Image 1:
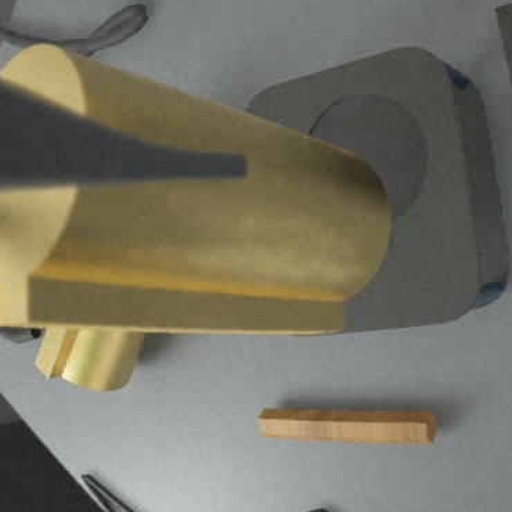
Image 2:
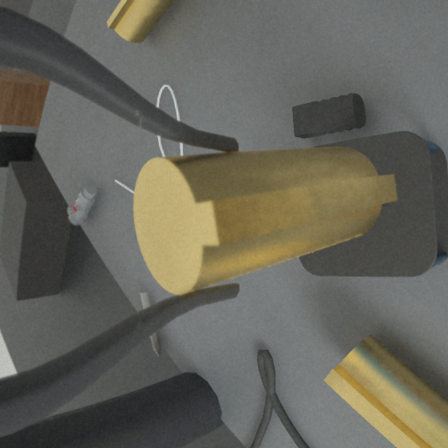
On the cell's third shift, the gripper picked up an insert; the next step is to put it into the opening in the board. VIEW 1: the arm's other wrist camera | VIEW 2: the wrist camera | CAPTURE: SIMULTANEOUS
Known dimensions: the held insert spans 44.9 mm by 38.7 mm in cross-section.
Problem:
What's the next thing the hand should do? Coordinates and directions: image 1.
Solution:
Tilt the insert's rear end 7° down in the image and 8° closer to the camera, pivoting on its tip. Move the insert 18 mm up in the image and 6 mm farther from the camera. Then push it straight in.
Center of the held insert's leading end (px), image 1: (321, 226)
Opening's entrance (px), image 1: (362, 161)
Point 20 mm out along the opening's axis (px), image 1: (330, 155)
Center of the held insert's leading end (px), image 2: (342, 193)
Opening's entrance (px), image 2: (340, 199)
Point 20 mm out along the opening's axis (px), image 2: (320, 199)
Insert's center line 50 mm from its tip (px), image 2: (252, 209)
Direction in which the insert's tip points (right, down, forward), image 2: [0.70, -0.18, 0.69]
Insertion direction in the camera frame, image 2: [0.61, -0.07, 0.79]
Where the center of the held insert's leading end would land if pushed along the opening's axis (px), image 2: (374, 193)
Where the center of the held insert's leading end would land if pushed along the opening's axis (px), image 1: (375, 225)
